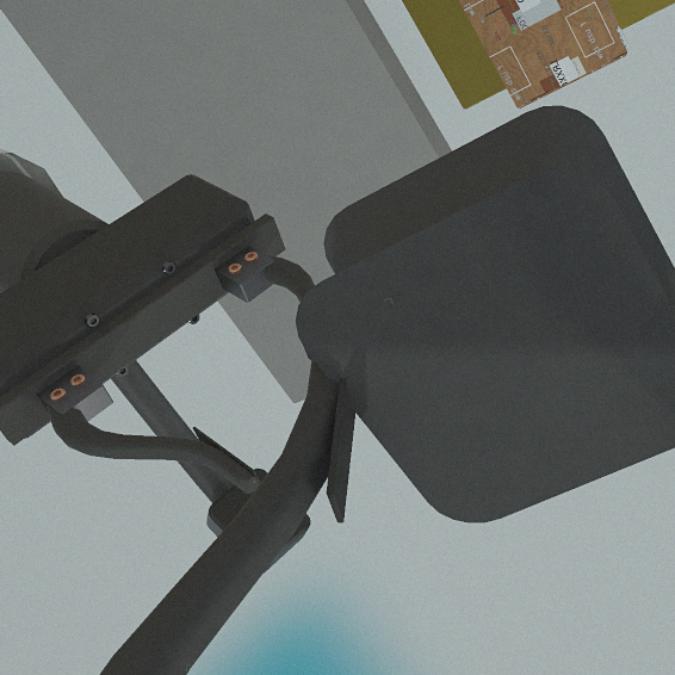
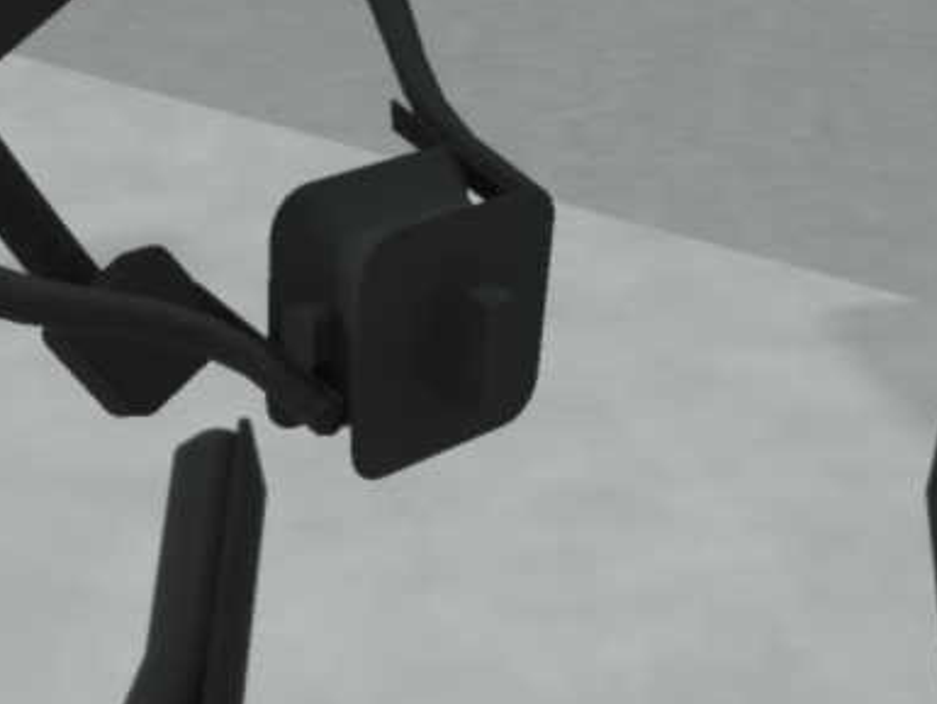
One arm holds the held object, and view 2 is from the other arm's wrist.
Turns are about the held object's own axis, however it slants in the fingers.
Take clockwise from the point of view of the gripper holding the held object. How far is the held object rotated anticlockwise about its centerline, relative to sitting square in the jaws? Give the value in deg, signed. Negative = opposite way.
+29

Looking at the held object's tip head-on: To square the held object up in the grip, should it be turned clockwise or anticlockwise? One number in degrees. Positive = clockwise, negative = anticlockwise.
-29

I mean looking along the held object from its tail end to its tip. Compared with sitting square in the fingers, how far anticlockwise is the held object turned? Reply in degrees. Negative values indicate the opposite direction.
+29

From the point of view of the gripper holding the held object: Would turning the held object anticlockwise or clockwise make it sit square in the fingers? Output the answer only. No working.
clockwise
